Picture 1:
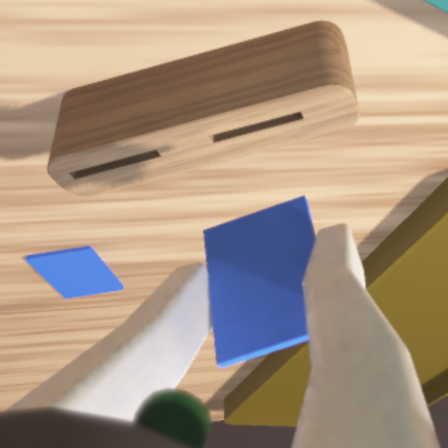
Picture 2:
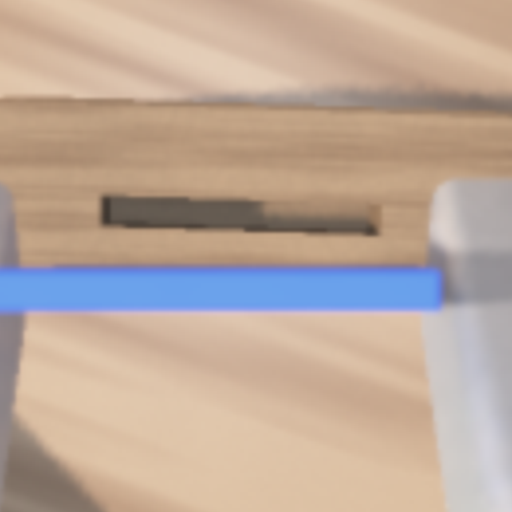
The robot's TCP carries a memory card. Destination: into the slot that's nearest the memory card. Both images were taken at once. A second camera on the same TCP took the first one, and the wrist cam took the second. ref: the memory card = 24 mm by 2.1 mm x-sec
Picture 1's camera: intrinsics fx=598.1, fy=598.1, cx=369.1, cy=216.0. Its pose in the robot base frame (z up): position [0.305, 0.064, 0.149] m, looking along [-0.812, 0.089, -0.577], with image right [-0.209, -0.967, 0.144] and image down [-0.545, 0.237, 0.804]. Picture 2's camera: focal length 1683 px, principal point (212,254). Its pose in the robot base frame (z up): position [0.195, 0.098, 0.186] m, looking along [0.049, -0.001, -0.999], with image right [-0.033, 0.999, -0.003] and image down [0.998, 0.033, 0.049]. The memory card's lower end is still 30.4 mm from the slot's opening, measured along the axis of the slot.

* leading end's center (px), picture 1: (255,214)
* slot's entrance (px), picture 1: (256,127)
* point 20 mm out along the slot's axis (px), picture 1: (259,188)
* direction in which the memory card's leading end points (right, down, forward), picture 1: [-0.23, -0.81, 0.54]
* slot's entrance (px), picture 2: (241,215)
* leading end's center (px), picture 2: (244,281)
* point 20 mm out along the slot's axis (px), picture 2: (244,222)
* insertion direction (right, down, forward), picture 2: [0.00, -0.05, 1.00]
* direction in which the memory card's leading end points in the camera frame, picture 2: [0.08, 0.00, 1.00]
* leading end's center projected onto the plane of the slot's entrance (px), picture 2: (238,258)
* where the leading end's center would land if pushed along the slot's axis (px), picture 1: (251,117)

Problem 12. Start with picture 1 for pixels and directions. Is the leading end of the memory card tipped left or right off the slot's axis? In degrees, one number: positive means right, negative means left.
-5

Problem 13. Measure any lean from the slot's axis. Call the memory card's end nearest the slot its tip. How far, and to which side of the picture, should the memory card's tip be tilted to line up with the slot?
5° to the right

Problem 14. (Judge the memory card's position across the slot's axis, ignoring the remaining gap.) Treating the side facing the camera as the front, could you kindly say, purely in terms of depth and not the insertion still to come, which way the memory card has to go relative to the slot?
Toward the back

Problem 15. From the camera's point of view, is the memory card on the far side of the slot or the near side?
The near side

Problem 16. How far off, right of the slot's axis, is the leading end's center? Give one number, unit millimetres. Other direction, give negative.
-1.2

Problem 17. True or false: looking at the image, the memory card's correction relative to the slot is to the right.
True

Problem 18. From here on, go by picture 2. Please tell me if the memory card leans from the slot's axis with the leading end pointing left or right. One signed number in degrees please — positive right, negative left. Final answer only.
5

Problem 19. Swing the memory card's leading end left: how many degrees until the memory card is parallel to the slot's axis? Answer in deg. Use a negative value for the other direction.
5
